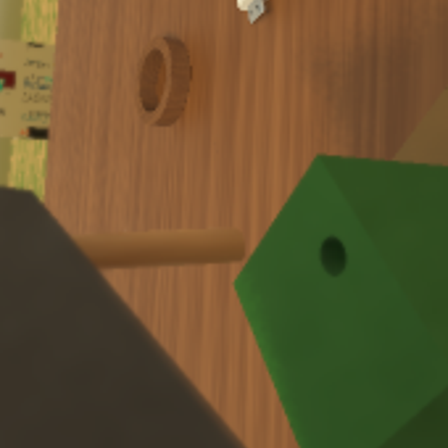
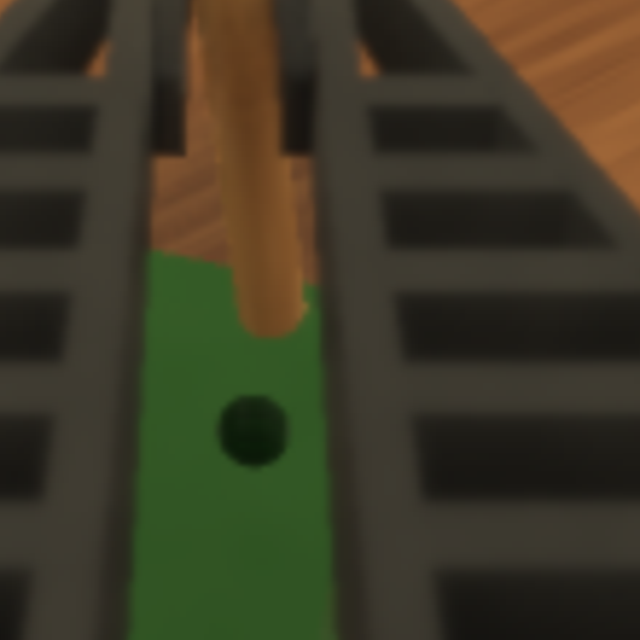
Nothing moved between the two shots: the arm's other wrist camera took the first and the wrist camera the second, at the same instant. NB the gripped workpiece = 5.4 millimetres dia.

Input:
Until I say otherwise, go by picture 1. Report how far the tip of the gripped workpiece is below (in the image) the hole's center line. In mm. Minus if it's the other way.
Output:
-0.8

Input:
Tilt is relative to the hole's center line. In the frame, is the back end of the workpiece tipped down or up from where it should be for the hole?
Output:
down

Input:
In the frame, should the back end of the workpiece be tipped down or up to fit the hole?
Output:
up
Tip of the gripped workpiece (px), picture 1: [236, 244]
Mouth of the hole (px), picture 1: [332, 256]
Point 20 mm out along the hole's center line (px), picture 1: [219, 249]
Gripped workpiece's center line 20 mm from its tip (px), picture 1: [115, 250]
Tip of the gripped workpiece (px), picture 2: [270, 306]
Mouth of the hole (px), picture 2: [253, 430]
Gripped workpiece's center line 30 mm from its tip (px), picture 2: [241, 62]
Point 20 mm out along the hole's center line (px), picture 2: [255, 284]
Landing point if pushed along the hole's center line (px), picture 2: [268, 434]
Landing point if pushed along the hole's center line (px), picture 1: [337, 251]

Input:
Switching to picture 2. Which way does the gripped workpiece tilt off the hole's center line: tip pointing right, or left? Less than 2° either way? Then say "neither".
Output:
Right

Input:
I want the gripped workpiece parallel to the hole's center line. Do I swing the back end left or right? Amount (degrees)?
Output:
Right, 4°
